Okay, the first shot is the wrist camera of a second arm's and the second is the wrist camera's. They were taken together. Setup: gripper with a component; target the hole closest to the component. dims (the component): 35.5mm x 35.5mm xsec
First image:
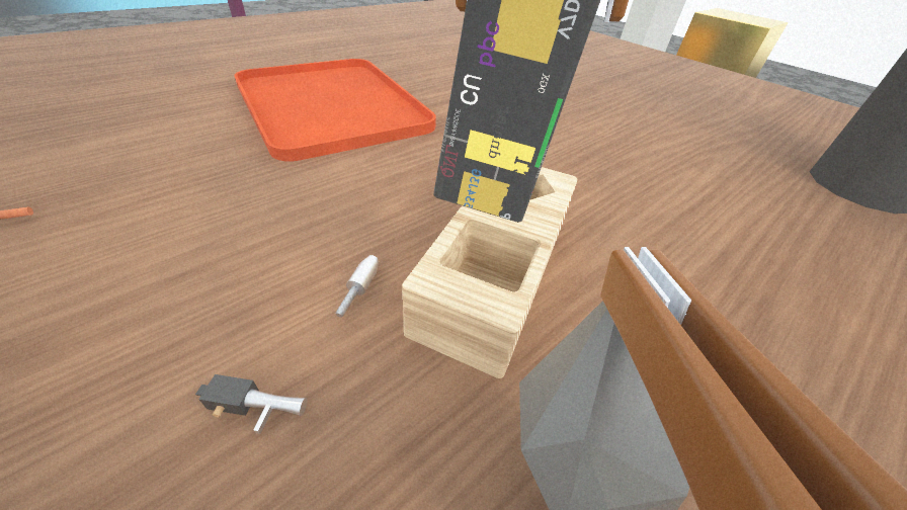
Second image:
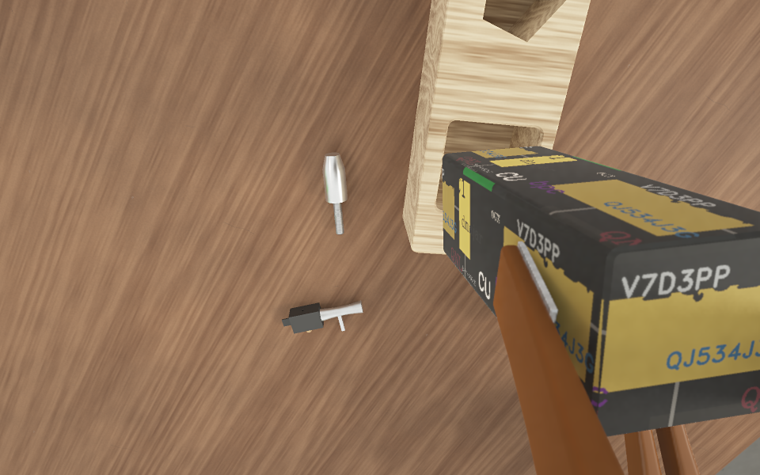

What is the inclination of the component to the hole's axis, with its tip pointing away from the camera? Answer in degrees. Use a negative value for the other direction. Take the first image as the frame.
-6
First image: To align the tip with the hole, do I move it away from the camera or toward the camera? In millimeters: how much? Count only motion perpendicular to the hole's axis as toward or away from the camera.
0 mm
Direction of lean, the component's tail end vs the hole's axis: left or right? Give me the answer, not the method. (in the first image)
right
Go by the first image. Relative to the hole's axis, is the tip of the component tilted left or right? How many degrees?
left, 5°
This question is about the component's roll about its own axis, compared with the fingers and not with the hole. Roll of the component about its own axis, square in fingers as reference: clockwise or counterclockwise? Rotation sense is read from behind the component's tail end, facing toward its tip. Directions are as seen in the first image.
counterclockwise
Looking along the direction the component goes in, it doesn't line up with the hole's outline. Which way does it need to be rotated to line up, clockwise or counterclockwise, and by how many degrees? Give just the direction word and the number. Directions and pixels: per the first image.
clockwise 9
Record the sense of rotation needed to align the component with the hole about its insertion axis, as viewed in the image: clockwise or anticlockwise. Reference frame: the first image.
clockwise
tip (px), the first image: (484, 190)
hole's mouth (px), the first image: (491, 250)
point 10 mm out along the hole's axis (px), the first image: (494, 234)
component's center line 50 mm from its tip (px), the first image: (519, 61)
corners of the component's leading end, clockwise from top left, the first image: (456, 163), (528, 184), (519, 223), (434, 197)
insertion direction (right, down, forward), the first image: [-0.07, 0.74, 0.67]
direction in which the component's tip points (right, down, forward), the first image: [-0.18, 0.78, 0.60]
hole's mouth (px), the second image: (487, 170)
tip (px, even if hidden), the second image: (491, 200)
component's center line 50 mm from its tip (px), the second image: (564, 248)
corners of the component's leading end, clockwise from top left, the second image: (443, 155), (540, 147), (535, 241), (445, 251)
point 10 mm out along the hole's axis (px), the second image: (494, 178)
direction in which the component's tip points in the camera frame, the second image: [-0.15, -0.31, 0.94]
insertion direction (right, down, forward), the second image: [-0.07, -0.42, 0.90]
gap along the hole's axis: 32 mm
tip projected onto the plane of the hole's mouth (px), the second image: (469, 172)
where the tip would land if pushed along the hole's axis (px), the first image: (476, 247)
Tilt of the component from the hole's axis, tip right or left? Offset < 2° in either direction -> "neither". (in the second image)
left
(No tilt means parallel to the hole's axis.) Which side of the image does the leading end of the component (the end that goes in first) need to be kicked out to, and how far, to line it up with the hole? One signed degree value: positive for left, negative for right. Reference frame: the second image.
-5°
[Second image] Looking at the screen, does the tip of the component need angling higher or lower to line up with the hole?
Higher
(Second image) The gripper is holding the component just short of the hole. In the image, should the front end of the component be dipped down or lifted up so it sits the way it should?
up
